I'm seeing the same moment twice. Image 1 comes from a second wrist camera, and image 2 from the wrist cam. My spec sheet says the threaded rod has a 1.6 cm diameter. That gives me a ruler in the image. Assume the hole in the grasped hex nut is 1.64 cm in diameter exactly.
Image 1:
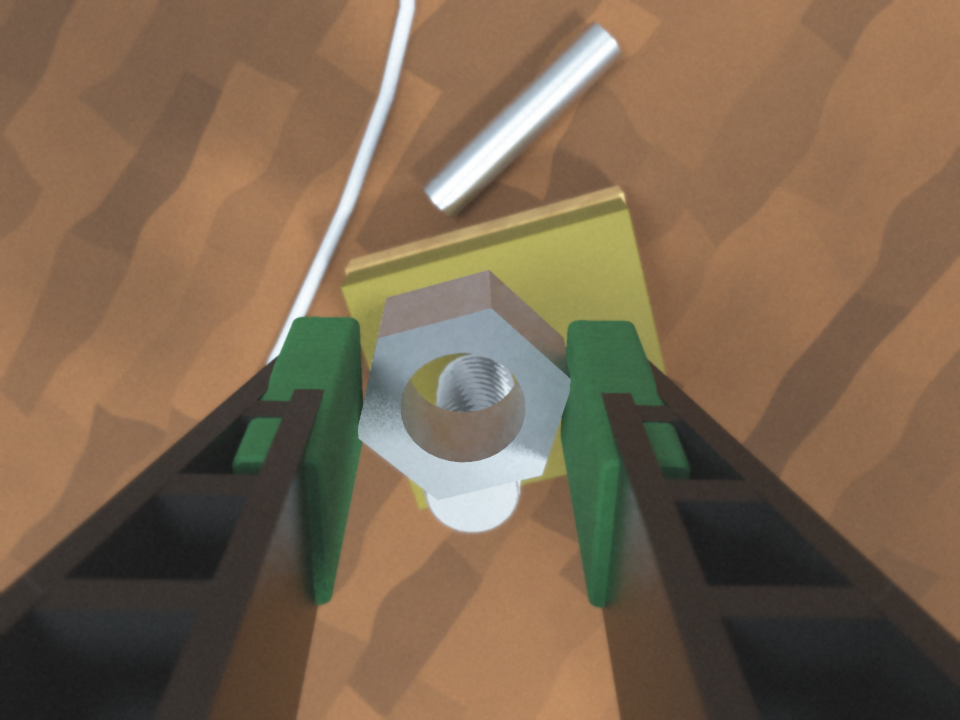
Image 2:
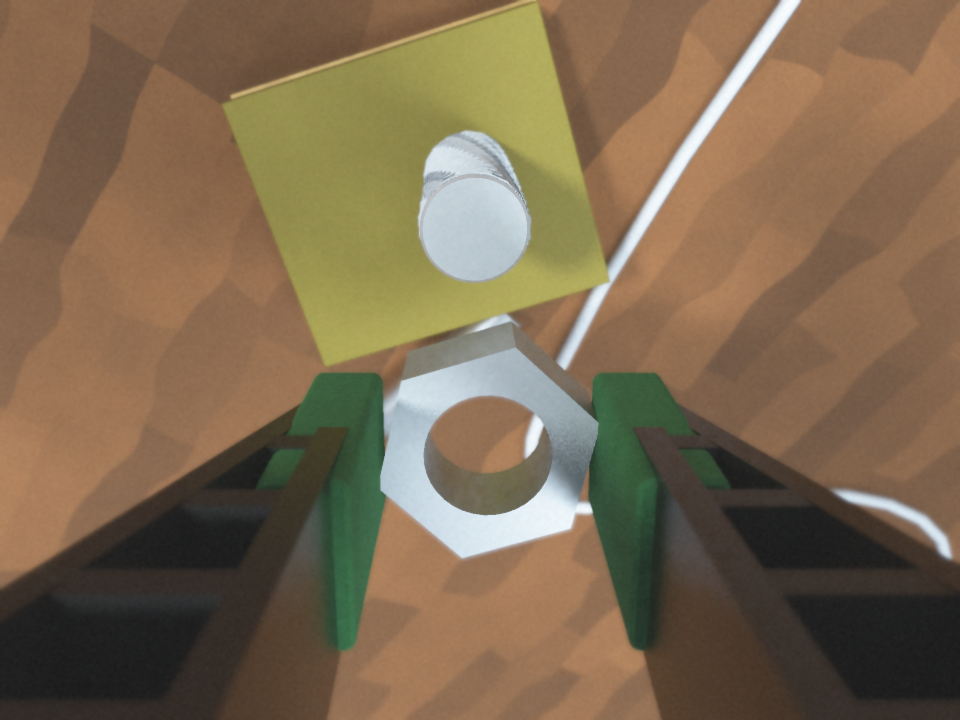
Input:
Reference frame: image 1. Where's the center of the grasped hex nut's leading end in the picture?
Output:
(463, 362)
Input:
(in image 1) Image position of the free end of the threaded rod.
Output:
(472, 493)
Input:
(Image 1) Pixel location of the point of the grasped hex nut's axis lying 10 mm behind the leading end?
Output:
(463, 396)
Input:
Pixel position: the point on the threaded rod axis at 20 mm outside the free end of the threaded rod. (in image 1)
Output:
(468, 564)
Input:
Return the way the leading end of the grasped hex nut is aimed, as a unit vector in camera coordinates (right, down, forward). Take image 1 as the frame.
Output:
[0.00, -0.45, 0.89]
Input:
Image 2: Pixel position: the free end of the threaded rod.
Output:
(474, 230)
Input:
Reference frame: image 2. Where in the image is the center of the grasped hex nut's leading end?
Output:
(486, 419)
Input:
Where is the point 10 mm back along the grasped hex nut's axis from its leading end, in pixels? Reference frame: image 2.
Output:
(487, 446)
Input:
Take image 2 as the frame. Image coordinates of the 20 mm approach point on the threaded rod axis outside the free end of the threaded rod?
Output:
(480, 270)
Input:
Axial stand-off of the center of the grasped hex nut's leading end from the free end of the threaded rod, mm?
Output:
7.2 mm
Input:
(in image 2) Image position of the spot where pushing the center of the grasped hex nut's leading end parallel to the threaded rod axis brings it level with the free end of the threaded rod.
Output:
(484, 398)
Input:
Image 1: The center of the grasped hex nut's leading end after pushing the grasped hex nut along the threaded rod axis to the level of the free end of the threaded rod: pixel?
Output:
(465, 345)
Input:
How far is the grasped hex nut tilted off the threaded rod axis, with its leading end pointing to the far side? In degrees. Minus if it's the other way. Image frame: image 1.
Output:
-5
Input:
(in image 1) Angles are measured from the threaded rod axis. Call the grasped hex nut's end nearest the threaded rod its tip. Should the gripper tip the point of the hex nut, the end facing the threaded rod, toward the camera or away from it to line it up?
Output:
Away from it
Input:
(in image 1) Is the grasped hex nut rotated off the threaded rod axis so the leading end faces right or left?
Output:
Left
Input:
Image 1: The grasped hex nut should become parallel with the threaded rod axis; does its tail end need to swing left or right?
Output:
Left
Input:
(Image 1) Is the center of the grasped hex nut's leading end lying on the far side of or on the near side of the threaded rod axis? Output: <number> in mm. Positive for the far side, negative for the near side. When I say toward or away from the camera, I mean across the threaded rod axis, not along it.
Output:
-25.4
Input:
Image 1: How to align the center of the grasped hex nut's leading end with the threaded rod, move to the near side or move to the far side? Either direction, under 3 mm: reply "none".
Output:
Far side
